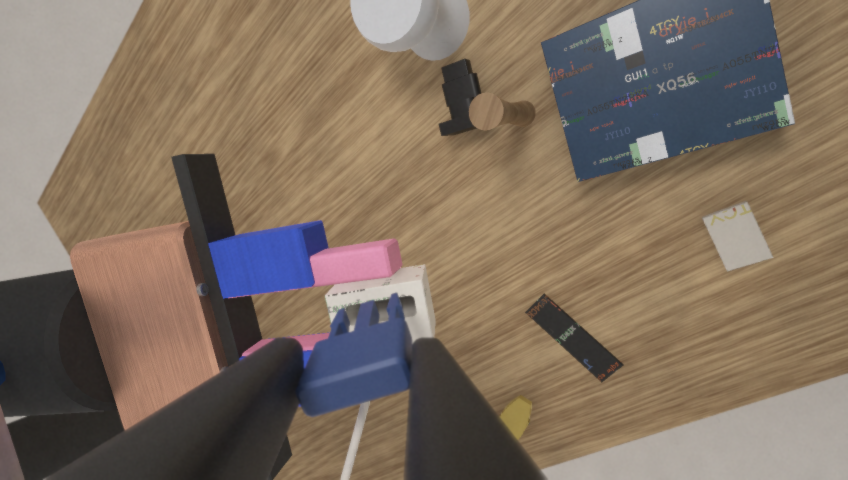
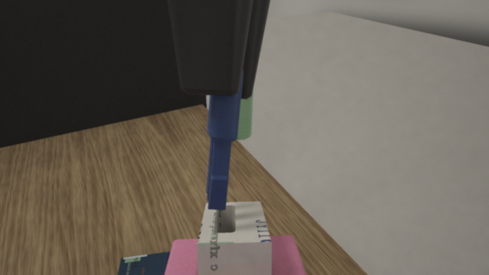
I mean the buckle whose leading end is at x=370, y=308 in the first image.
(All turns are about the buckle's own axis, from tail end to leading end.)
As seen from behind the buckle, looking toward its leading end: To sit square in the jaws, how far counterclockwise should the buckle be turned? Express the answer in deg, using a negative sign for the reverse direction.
-17
